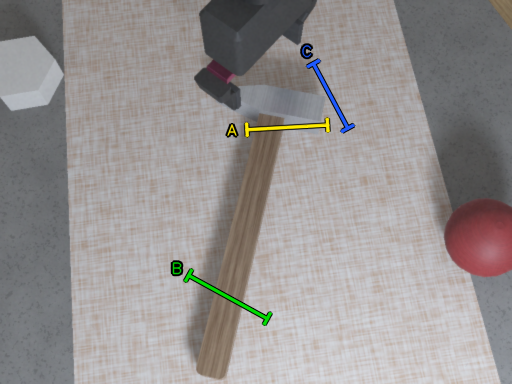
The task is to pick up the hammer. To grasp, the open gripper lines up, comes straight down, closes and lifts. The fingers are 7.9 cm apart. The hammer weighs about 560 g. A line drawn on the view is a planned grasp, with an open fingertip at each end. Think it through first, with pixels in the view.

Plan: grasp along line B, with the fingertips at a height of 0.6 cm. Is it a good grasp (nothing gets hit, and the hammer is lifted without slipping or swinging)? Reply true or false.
Open fingertips: (188, 275) and (267, 318)
Way in: clear.
The fingers overlap it by 1.4 cm from their tips.
Width at the pads: 3.1 cm
Once gripped, the pads press on it about 15° from head-on.
Weight: about 560 g
Center of mass: (274, 123), 17.1 cm horizontally from the middle of where it's gripped
That's more twist than the pads can resist.
Answer: false
